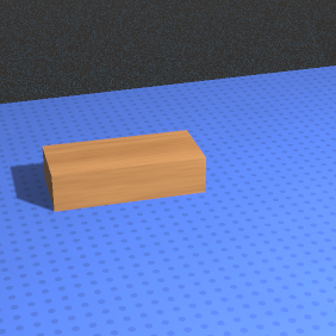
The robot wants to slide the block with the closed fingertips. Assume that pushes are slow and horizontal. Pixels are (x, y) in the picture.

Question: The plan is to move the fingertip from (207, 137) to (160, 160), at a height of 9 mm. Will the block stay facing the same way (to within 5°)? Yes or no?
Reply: No
